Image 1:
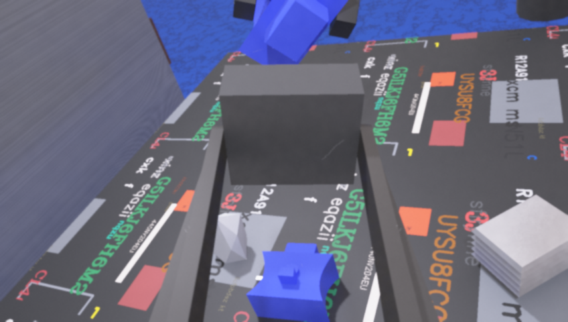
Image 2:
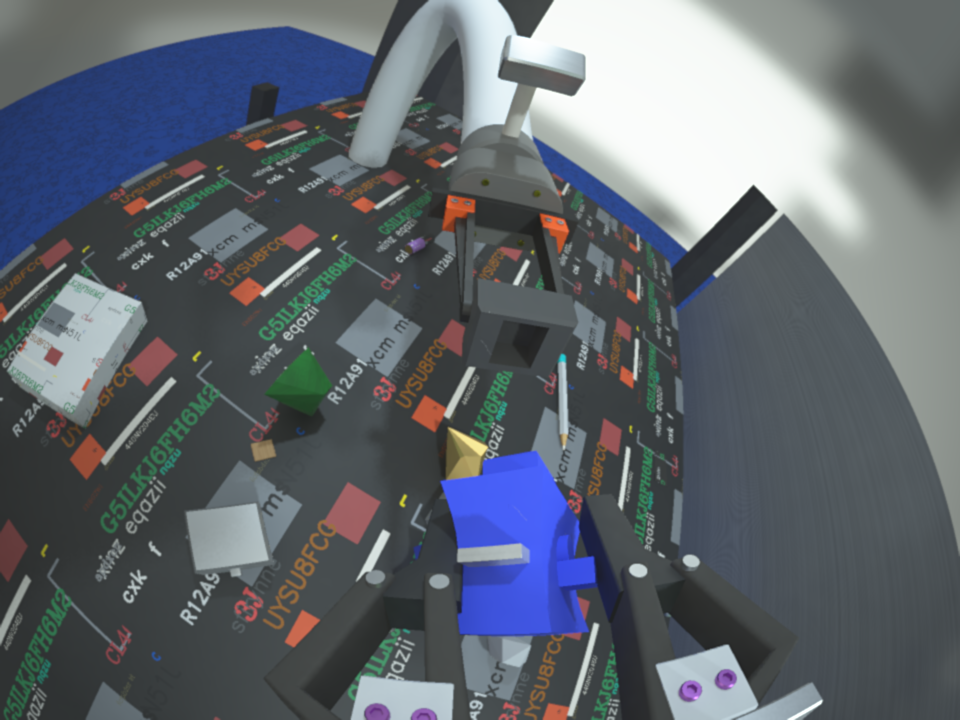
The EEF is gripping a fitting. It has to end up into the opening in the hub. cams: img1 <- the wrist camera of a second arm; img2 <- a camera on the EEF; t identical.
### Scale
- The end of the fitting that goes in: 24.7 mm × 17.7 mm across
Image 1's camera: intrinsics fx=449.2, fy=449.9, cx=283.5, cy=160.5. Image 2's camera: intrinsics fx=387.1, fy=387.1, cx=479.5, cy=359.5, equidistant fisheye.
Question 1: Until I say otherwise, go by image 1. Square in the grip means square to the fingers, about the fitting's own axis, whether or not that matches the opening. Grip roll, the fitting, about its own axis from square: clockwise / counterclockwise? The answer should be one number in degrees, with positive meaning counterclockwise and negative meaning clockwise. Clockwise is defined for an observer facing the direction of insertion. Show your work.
Across its tip, its midline runs from (279, 22) to (311, 42)
Square in the fingers, that would run from (277, 29) to (314, 36)
So it's rolled about 23° counterclockwise
Answer: +23
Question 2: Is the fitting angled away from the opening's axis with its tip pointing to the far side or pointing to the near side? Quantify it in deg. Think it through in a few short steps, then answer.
Tip at (295, 32)
30 mm back along its center line: (296, 4)
If it were straight, that would be at (295, 4)
The difference has a component of 0.0 px to the far side
At about 1.99 px/mm, that's 0.0 / 1.99 = 0.0 mm
Its tail end leans asin(0.0 / 30) = 0° that way
Answer: 0°
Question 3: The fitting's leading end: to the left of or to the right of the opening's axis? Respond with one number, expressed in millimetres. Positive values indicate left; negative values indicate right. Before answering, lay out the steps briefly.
Tip at (295, 32), opening at (291, 106)
Gap along the axis ≈ 56.7 mm
Pushed straight in, it lands at (297, 107)
Its miss has a component of 5.9 px right
Scale that way ≈ 2.89 px/mm
Offset = 5.9 / 2.89 = 2.0 mm
Answer: -2.0
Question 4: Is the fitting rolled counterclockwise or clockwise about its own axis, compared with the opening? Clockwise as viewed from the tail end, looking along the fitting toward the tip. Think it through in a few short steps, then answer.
Across its tip, its midline runs from (279, 22) to (311, 42)
Matched to the opening, that would run from (276, 32) to (314, 32)
So it's rolled about 35° counterclockwise
Answer: Counterclockwise
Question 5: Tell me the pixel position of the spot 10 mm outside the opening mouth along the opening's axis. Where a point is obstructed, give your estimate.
(291, 90)
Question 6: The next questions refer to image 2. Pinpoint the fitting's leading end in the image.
(521, 470)
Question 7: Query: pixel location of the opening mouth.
(517, 346)
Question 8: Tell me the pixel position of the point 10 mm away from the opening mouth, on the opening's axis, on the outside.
(519, 364)
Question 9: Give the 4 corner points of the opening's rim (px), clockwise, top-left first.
(503, 320), (549, 327), (530, 368), (488, 362)
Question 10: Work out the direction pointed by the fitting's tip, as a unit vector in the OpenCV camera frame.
[0.02, -0.75, 0.66]
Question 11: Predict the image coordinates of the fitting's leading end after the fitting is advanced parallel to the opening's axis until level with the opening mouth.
(512, 346)
